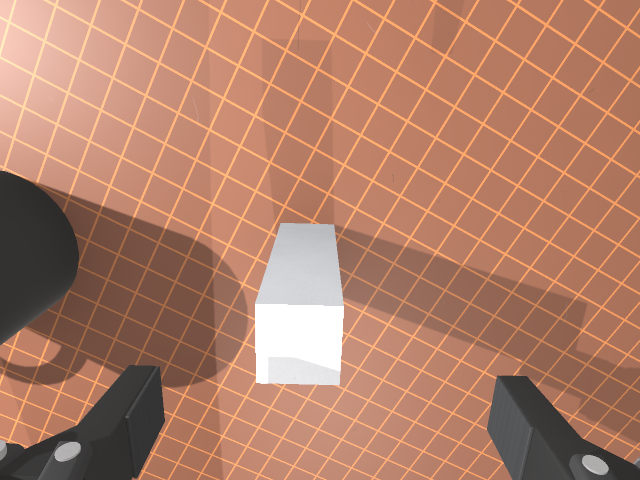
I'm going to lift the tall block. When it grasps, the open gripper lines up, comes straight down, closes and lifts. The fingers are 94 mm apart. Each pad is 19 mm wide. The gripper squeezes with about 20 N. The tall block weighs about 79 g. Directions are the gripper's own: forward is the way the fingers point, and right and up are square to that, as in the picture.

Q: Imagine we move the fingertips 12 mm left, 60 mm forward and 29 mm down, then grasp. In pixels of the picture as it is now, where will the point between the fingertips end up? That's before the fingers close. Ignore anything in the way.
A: (296, 364)

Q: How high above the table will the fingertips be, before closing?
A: 63 mm

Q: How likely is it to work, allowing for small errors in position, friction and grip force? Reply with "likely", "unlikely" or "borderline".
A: unlikely
